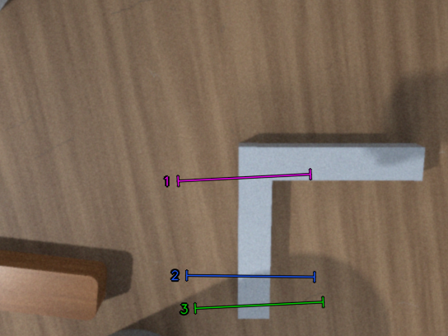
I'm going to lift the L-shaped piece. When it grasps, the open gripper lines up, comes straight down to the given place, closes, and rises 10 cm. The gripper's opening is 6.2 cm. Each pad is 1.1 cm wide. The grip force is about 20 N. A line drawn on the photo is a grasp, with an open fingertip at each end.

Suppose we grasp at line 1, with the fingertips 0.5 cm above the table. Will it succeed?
No
